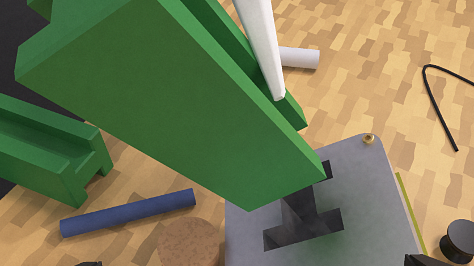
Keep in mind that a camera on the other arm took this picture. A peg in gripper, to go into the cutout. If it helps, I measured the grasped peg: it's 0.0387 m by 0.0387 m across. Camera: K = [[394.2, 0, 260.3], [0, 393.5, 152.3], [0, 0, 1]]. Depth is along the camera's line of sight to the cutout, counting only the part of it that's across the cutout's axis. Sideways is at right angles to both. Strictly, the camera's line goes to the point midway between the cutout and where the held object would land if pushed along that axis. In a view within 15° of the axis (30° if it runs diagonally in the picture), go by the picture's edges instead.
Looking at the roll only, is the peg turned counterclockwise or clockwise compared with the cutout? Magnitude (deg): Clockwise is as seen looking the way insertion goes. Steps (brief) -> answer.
Across its tip, its midline runs from (243, 175) to (312, 143)
Matched to the cutout, that would run from (243, 172) to (313, 146)
So it's rolled about 5° counterclockwise
Answer: Counterclockwise, 5 degrees
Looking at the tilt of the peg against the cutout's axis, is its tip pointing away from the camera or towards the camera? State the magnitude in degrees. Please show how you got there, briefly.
Tip at (277, 160)
50 mm back along its center line: (217, 107)
If it were straight, that would be at (220, 88)
The difference has a component of 11.0 px towards the camera
At about 1.58 px/mm, that's 11.0 / 1.58 = 7.0 mm
Its back end leans asin(7.0 / 50) = 8° that way, so its tip points away from the camera
Answer: Away, 8 degrees
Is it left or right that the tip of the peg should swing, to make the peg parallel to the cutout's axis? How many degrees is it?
Left, 6 degrees
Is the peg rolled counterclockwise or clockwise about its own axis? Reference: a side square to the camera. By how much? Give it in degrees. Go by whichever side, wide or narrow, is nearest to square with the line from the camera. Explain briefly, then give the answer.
Across its tip, its midline runs from (243, 175) to (312, 143)
Square to the camera, that would run from (250, 189) to (303, 130)
So it's rolled about 27° clockwise
Answer: Clockwise, 27 degrees
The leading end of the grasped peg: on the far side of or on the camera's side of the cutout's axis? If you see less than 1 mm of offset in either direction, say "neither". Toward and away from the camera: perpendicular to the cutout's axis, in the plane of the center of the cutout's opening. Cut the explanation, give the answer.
Far side
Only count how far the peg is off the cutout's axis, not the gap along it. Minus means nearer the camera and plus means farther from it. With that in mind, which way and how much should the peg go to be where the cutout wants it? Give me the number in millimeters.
-10.9 mm
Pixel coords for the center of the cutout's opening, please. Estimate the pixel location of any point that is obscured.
(297, 204)
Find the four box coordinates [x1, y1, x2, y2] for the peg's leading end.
[239, 116, 321, 206]
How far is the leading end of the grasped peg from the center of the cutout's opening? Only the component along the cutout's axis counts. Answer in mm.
21.9 mm
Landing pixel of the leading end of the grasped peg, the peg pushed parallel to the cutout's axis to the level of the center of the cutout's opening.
(295, 183)
